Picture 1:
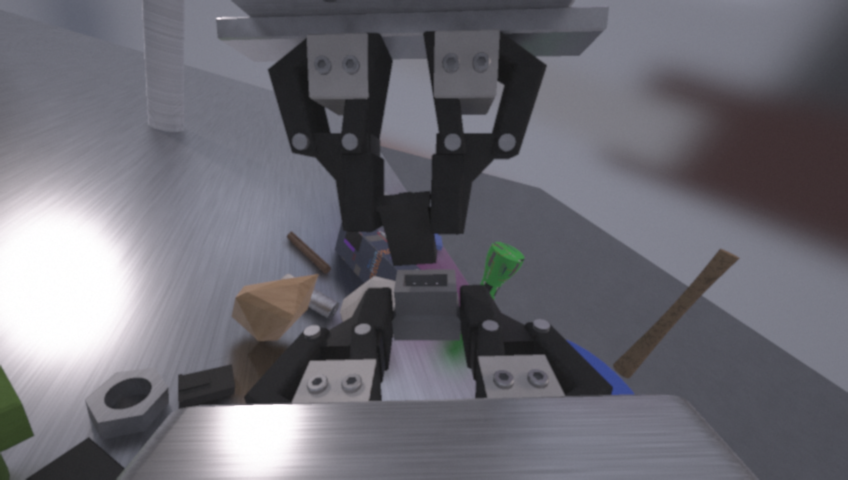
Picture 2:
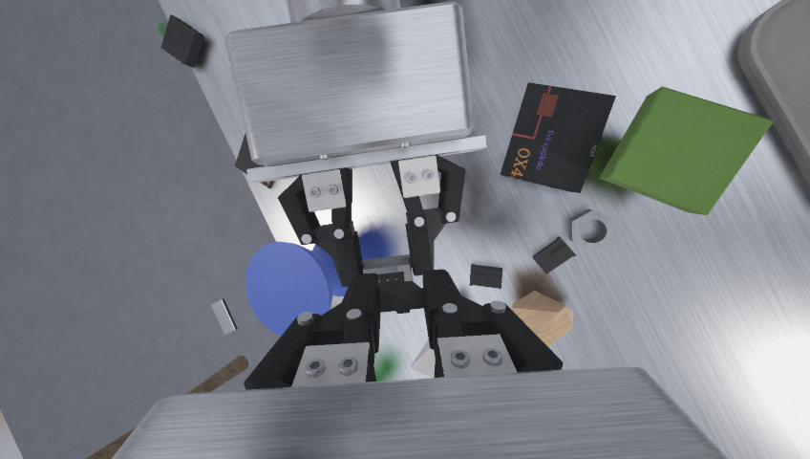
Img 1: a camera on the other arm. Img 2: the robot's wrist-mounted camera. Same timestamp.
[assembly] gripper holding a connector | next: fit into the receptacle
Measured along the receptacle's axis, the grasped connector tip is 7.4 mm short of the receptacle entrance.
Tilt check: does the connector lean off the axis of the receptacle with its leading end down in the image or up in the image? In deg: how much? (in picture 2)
down, 5 deg

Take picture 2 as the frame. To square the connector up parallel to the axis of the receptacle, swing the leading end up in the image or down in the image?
up

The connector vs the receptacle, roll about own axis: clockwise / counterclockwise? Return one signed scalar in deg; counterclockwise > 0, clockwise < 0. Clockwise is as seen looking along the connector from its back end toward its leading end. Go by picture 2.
-3

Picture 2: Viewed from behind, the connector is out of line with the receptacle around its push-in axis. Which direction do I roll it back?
Counterclockwise

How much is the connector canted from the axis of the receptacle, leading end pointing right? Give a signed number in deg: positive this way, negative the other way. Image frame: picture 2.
-6

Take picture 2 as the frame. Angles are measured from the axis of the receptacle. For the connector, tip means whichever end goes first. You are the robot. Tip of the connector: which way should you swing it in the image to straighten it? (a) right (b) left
a

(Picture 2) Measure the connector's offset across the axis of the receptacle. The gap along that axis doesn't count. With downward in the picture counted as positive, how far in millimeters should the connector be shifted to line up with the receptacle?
-2.2 mm
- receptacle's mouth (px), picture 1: (425, 280)
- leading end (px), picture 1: (415, 259)
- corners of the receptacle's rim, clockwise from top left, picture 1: (404, 274), (447, 274), (448, 286), (402, 286)
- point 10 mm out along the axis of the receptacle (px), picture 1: (424, 257)
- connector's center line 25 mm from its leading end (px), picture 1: (403, 198)
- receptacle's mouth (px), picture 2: (387, 280)
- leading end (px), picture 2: (395, 289)
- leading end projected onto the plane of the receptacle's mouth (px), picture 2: (395, 285)
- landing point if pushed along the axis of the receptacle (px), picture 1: (416, 276)
